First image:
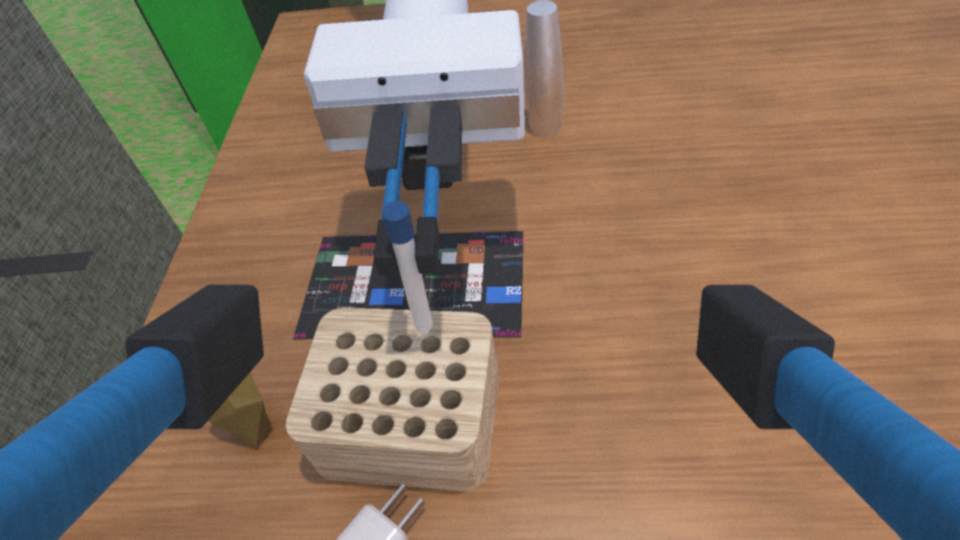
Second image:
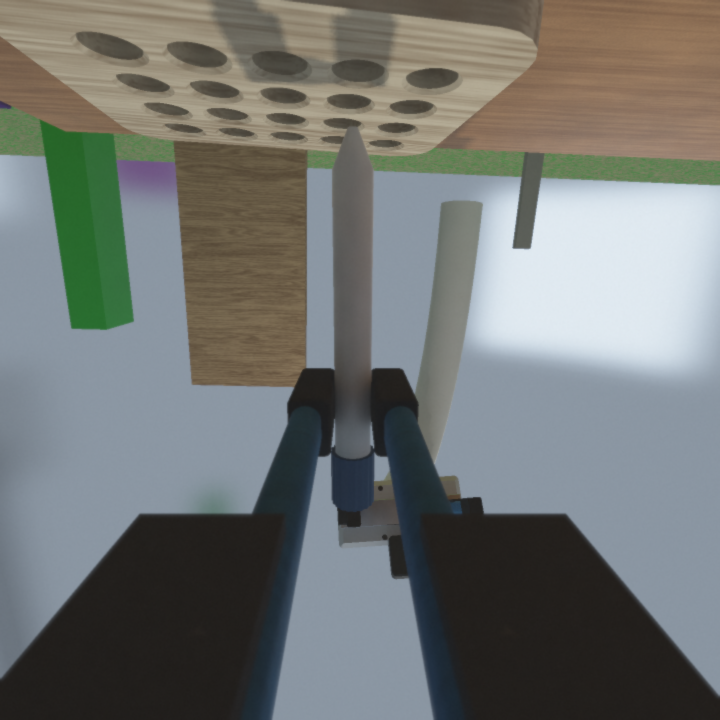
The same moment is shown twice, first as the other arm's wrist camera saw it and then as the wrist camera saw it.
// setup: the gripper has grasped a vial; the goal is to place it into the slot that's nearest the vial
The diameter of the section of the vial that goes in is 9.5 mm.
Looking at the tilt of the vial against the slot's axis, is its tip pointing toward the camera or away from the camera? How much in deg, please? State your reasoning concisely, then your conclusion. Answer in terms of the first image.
If it were straight, the vial would be seen about 36° from end-on
It's seen about 35° from end-on
Its back end leans 36 - 35 = 1° toward the camera, so its tip points away from the camera
=> away, 1 deg

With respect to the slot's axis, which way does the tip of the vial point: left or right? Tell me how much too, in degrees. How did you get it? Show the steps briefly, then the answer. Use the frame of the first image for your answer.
Tip at [425, 333]
50 mm back along its center line: [411, 274]
If it were straight, that would be at [407, 274]
The difference has a component of 3.3 px right
At about 2.12 px/mm, that's 3.3 / 2.12 = 1.6 mm
Its back end leans asin(1.6 / 50) = 2° that way, so its tip points left
=> left, 2 deg
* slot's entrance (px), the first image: [430, 343]
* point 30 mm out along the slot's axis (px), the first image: [420, 311]
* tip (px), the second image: [352, 128]
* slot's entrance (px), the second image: [357, 75]
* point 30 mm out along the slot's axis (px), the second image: [353, 224]
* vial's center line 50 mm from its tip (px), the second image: [352, 350]
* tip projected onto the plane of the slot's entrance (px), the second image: [354, 75]
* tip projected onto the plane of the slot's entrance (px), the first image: [428, 343]

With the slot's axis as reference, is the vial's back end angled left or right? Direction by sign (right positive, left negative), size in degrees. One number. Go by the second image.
+2

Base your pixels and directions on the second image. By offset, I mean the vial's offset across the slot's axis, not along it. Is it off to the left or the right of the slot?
left

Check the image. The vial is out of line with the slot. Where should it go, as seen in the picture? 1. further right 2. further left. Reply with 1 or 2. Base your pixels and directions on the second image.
1
